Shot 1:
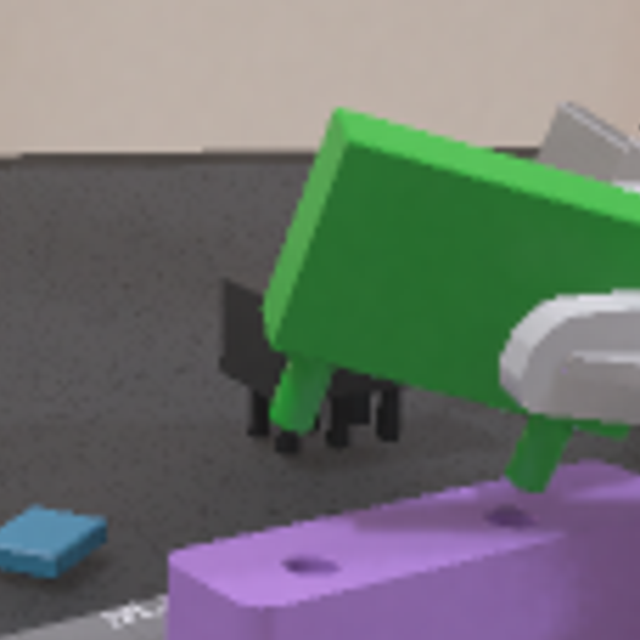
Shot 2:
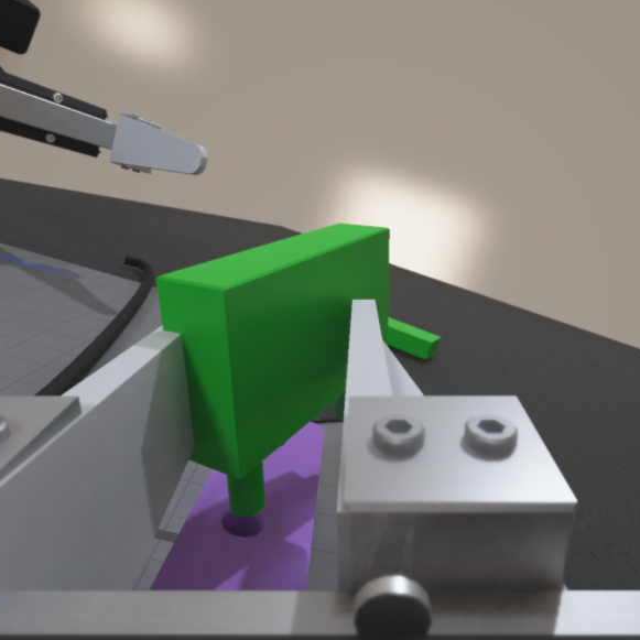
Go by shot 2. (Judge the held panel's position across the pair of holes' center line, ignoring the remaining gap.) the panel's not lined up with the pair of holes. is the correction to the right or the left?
to the left
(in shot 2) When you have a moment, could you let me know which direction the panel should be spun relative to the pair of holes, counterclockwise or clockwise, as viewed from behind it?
Counterclockwise
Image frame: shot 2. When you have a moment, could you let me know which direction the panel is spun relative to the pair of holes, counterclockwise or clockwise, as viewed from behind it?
Clockwise
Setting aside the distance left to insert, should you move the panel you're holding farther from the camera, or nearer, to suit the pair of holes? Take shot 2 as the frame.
Farther
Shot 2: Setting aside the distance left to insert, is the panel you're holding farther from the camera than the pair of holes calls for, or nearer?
Nearer
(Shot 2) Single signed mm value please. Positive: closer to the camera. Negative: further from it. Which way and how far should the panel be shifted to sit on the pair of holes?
-4.9
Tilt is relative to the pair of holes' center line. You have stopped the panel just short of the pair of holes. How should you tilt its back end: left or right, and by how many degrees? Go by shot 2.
Right, 17°
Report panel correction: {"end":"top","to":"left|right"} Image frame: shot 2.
{"end":"top","to":"right"}
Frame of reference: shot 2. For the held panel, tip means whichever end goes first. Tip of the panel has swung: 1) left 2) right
2
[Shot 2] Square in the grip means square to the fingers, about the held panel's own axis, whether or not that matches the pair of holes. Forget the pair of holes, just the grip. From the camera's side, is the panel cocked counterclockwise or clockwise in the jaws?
clockwise
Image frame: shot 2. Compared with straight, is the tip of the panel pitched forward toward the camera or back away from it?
The tip is pitched back away from the camera.
